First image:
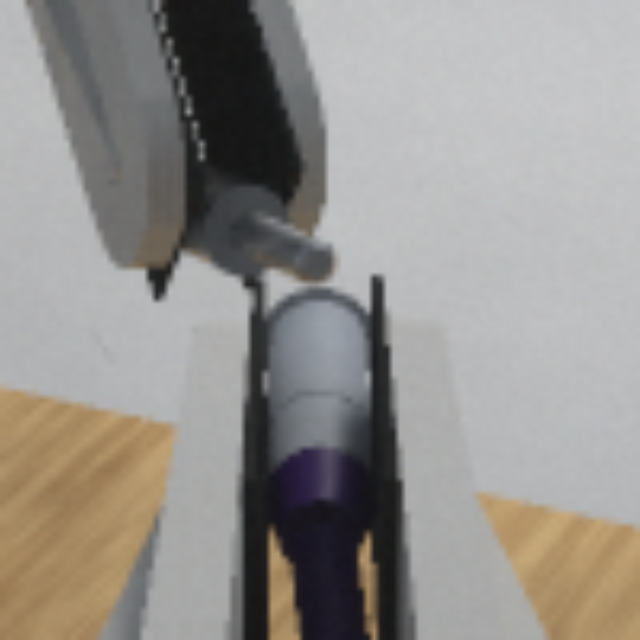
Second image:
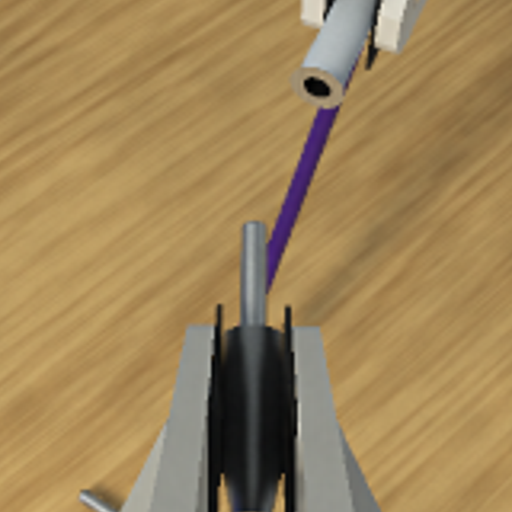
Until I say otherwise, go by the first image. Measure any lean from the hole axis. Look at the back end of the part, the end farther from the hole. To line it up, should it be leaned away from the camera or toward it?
Toward it
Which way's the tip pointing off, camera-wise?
Toward the camera.
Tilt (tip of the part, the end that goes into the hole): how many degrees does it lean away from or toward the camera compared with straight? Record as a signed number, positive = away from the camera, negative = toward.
-8.4°
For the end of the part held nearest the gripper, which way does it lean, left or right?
left
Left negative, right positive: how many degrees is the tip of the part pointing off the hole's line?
21.4°
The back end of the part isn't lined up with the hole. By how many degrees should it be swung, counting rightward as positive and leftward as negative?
+21.4°
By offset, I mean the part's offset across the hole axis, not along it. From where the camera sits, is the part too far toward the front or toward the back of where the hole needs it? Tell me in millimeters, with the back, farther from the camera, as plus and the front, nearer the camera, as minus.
+2.7 mm
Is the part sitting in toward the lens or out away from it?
out
